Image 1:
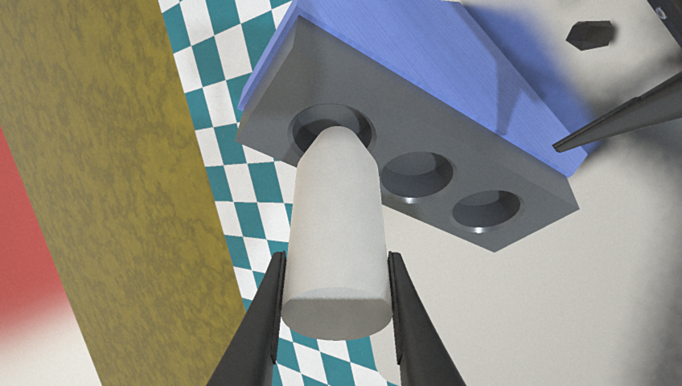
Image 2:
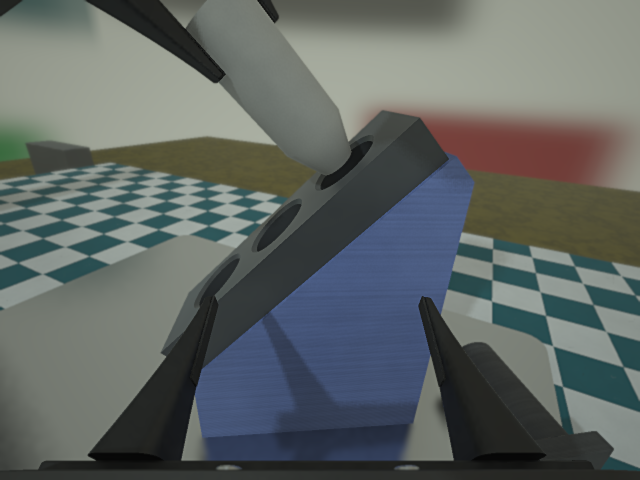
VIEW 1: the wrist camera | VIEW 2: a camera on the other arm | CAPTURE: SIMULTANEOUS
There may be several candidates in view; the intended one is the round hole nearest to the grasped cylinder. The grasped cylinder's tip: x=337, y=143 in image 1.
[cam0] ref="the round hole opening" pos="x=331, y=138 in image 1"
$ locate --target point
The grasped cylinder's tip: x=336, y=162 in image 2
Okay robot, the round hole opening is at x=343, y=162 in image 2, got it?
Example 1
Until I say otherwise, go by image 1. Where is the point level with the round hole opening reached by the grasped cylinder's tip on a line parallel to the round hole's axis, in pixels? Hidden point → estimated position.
x=337, y=138
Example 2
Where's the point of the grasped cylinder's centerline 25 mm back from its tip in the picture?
x=337, y=189
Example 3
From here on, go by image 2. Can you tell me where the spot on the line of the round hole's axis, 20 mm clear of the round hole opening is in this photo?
x=313, y=128
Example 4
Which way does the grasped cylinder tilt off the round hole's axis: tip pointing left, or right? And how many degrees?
left, 1.5°
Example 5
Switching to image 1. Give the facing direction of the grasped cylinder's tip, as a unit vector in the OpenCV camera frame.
[0.00, -0.71, 0.70]
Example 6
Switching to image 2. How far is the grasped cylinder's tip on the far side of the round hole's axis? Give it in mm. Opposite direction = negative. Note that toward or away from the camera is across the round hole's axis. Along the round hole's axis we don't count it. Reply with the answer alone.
-1.3
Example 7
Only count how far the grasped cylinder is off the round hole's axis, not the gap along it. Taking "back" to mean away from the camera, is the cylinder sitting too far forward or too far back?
too far forward
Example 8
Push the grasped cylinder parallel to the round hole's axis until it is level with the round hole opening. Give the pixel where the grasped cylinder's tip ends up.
x=340, y=166
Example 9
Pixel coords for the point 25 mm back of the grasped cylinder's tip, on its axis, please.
x=299, y=117
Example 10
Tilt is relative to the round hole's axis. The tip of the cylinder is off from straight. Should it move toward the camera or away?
toward
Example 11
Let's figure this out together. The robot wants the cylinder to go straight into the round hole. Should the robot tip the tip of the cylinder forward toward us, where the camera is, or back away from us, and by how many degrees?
Forward toward us, 6.2 degrees.
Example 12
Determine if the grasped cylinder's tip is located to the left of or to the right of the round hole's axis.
left
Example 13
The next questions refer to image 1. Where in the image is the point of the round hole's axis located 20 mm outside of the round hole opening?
x=329, y=178
